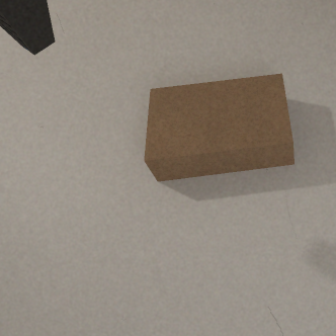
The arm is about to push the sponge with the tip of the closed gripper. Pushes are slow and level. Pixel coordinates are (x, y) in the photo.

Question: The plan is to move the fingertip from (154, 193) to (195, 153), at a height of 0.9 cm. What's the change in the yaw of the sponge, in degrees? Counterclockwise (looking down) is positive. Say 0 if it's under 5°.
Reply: -9
